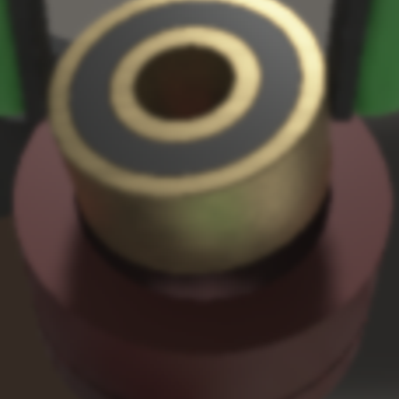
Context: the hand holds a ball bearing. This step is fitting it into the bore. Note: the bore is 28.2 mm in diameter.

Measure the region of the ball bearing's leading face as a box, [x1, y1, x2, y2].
[76, 67, 331, 272]

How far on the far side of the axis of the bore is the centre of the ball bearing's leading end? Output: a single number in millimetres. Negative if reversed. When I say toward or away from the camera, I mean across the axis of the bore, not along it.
-0.1

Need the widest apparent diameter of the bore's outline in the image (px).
258 px

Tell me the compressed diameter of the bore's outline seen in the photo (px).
206 px

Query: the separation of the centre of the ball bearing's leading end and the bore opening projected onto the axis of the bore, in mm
4.5 mm

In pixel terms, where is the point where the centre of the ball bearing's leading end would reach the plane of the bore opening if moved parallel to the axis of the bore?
[202, 188]

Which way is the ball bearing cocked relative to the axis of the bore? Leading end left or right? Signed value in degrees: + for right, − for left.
9

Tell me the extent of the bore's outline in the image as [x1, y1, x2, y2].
[73, 91, 331, 298]

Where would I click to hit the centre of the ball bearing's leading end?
[202, 162]

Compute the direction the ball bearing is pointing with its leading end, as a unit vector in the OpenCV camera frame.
[0.15, 0.67, 0.73]

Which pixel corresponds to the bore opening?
[202, 187]

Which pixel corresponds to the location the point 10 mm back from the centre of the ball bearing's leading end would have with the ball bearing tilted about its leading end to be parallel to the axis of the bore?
[203, 100]

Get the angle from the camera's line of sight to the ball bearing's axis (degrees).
38°

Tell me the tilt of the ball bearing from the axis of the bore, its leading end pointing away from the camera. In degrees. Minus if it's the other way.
0

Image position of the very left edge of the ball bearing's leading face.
[77, 172]

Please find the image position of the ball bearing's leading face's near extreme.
[201, 272]
